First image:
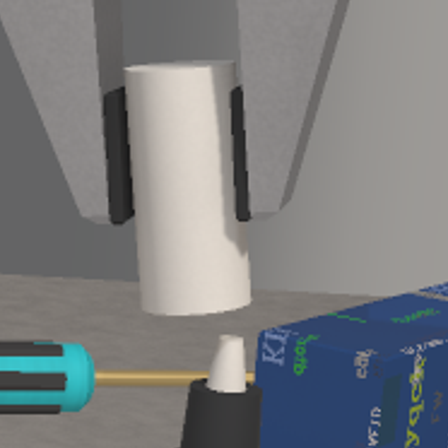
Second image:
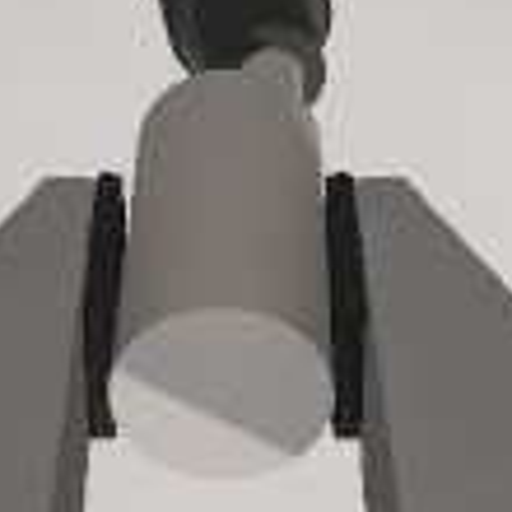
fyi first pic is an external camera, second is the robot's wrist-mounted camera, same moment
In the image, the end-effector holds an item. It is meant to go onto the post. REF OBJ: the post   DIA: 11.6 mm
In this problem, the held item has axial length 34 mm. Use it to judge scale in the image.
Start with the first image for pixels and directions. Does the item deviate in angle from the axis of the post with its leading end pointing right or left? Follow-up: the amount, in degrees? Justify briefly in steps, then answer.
Leading end at (196, 306)
30 mm back along its center line: (181, 96)
If it were straight, that would be at (217, 97)
The difference has a component of 35.1 px left
At about 7.12 px/mm, that's 35.1 / 7.12 = 4.9 mm
Its tail end leans asin(4.9 / 30) = 9° that way, so its leading end points right
Answer: 9 deg right
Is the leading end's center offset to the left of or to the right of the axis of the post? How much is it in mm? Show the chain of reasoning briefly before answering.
Leading end at (196, 306), post at (231, 338)
Gap along the axis ≈ 4.0 mm
Pushed straight on, it lands at (193, 333)
Its miss has a component of 37.6 px left
Scale that way ≈ 7.0 px/mm
Offset = 37.6 / 7.0 = 5.4 mm
Answer: 5.4 mm left
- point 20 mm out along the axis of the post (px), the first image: (245, 200)
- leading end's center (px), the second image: (229, 146)
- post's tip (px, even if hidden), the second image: (283, 115)
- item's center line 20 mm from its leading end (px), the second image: (225, 280)
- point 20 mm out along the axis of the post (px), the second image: (328, 238)
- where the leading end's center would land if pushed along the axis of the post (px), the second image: (223, 123)
